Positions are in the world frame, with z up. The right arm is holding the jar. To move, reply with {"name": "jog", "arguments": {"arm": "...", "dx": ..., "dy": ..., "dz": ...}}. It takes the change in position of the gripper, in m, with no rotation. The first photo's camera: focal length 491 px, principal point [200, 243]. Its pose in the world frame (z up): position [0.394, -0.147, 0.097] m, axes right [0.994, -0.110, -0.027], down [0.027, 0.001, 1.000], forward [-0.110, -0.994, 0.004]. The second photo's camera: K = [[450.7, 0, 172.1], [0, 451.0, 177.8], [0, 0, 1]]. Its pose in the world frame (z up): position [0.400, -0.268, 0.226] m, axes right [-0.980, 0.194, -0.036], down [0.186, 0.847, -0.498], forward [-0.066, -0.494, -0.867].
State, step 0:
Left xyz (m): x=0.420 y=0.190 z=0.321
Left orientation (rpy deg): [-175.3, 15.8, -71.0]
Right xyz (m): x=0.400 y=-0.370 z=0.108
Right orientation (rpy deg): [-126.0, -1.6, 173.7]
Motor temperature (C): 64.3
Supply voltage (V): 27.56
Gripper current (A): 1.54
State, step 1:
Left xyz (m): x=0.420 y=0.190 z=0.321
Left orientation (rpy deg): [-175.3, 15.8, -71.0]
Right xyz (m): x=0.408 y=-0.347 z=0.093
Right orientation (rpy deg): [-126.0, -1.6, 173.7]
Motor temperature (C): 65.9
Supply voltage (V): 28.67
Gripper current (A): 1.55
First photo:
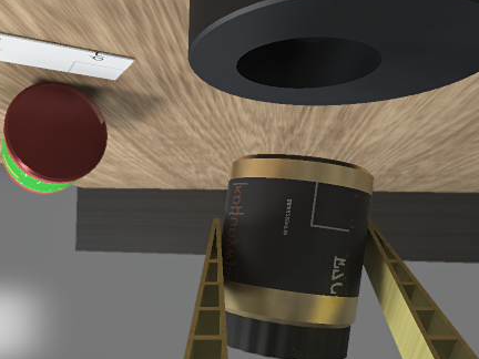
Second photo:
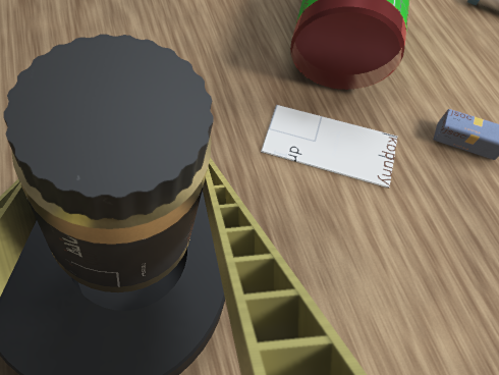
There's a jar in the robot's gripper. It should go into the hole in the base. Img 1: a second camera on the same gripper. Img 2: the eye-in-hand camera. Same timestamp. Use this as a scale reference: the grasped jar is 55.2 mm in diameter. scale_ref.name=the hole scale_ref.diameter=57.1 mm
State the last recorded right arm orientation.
[-126.0, -1.6, 173.7]

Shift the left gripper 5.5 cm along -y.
{"name": "jog", "arguments": {"arm": "left", "dx": 0.000, "dy": -0.055, "dz": 0.000}}
